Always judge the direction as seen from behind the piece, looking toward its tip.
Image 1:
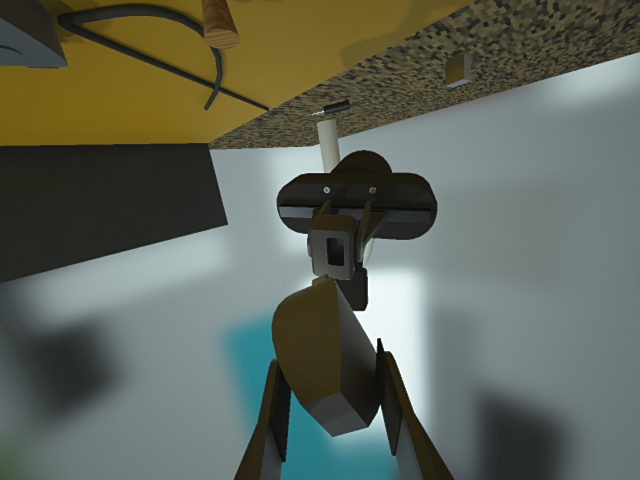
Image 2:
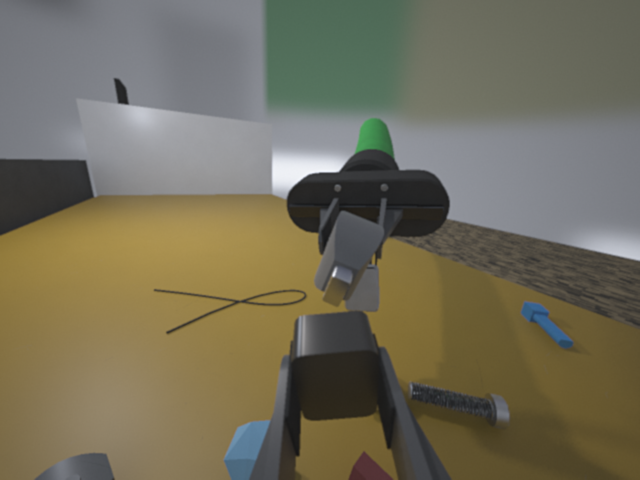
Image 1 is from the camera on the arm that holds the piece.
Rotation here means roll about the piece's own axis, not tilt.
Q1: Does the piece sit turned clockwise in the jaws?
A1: no
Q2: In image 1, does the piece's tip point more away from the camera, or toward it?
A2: away
